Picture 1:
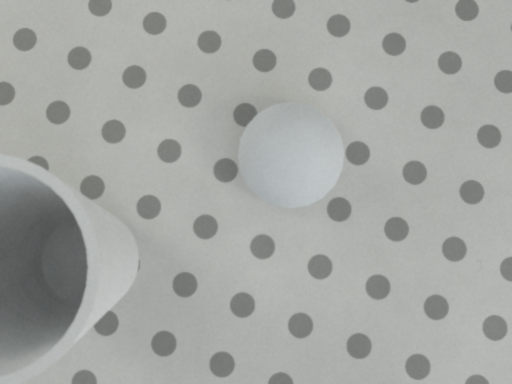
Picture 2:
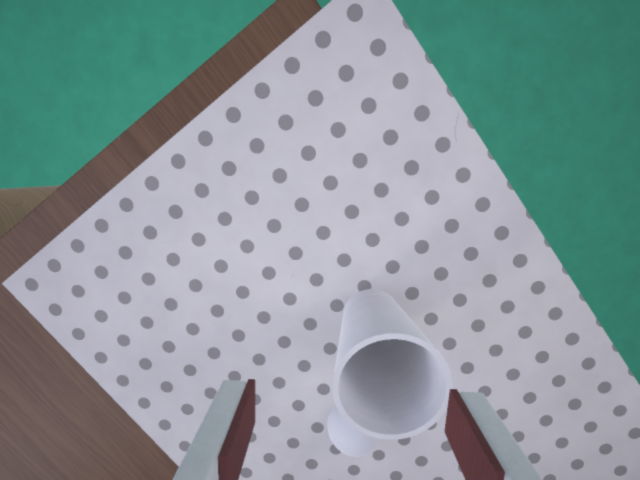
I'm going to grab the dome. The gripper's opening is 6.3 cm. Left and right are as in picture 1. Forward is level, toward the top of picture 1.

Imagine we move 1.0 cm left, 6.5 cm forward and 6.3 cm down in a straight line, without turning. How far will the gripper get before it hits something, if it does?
All the way
